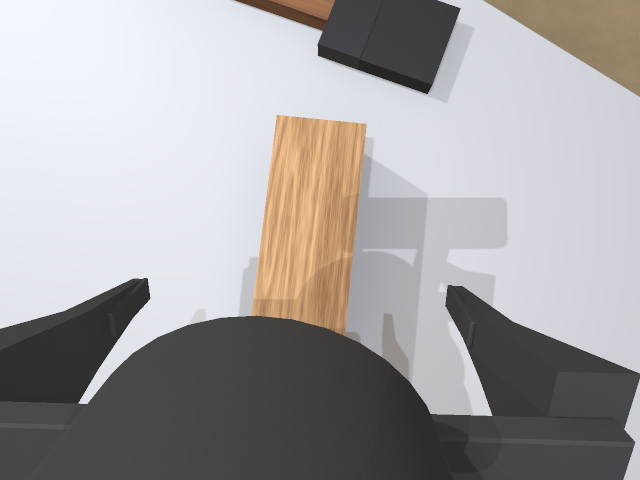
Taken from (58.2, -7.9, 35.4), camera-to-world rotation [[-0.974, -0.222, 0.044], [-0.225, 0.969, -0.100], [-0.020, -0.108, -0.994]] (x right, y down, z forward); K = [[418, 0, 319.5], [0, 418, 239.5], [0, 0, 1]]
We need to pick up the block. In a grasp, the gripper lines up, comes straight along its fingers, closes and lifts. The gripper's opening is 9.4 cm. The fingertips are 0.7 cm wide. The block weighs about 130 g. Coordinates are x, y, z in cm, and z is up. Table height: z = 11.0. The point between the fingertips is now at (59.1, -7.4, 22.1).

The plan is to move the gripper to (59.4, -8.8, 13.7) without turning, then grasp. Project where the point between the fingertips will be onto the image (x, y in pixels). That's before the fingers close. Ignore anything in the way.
(309, 262)

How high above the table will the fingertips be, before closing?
2.7 cm

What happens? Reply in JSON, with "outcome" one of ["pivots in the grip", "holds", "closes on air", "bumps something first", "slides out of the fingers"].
{"outcome": "holds"}

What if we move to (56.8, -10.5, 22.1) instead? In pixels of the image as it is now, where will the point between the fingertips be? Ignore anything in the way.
(387, 215)

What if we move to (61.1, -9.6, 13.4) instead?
(281, 240)

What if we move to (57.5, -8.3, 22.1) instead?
(352, 277)

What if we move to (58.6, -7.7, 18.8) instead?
(318, 287)

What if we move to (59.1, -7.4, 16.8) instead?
(305, 289)

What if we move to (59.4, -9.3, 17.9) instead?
(308, 245)

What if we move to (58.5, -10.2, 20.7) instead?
(335, 218)

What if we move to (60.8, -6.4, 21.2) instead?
(244, 310)
